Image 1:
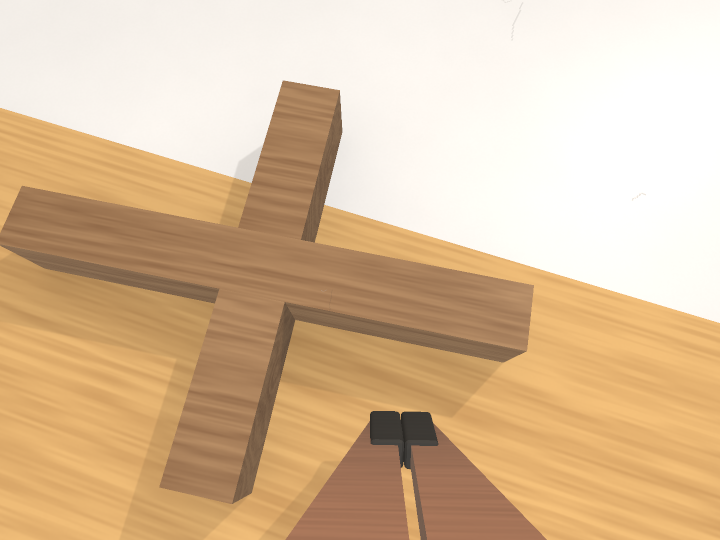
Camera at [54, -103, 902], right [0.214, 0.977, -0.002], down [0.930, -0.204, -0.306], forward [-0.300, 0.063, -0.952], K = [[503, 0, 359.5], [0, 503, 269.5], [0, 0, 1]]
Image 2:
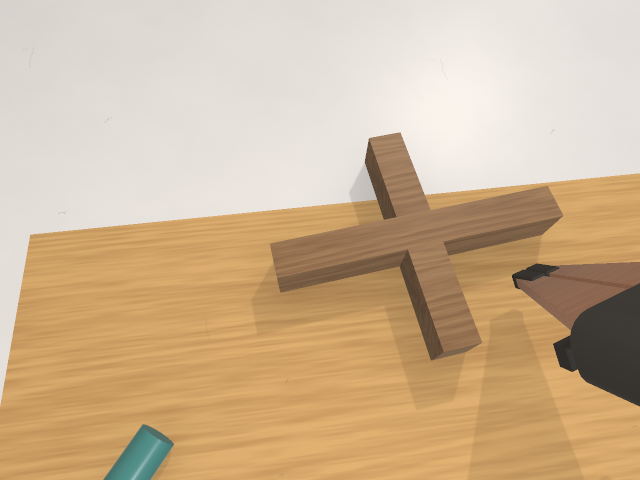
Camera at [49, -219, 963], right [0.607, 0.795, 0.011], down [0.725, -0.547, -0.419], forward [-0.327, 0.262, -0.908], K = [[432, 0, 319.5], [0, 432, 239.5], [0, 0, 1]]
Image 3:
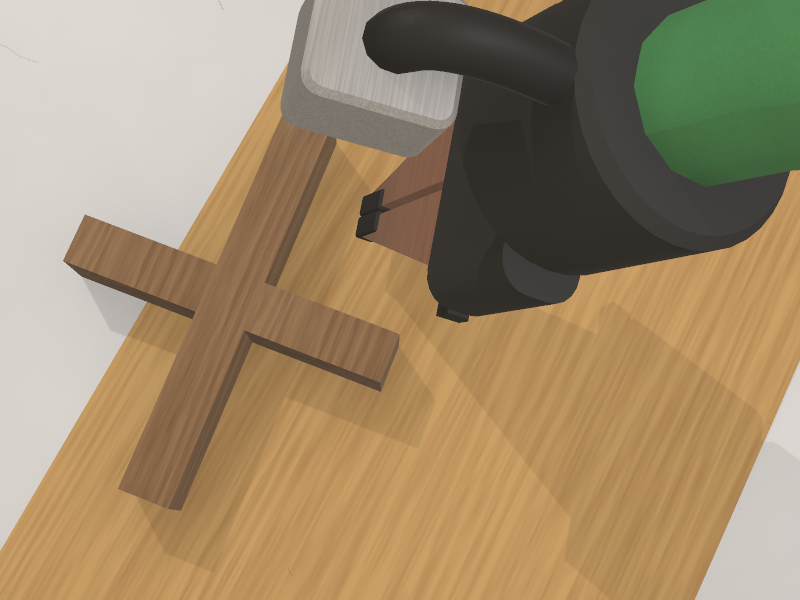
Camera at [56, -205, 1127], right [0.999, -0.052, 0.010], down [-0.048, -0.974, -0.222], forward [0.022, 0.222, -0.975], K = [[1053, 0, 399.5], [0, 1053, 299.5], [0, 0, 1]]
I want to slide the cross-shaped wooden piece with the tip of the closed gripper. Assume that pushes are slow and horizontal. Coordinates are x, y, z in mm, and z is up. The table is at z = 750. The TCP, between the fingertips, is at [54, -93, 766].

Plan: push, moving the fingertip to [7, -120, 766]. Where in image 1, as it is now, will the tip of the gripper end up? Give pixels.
[267, 274]

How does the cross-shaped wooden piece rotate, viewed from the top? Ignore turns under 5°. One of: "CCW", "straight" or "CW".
straight
